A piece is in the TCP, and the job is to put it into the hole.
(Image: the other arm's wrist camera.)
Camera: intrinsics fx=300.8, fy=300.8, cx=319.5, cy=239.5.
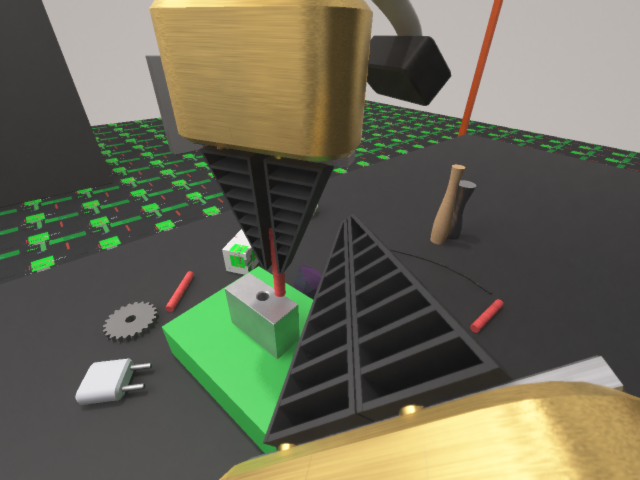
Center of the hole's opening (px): (263, 295)
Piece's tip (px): (280, 293)
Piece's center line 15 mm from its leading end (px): (279, 278)
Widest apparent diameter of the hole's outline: 12 px
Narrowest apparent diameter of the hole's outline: 8 px
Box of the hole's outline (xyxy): [257, 291, 269, 300]
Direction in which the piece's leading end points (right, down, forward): [-0.02, 0.83, 0.56]
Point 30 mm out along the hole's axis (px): (259, 266)
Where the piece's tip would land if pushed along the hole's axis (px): (280, 298)
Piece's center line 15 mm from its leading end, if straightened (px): (279, 278)

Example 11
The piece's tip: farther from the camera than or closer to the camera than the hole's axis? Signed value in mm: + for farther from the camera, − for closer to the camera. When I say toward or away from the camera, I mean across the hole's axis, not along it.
-6.0
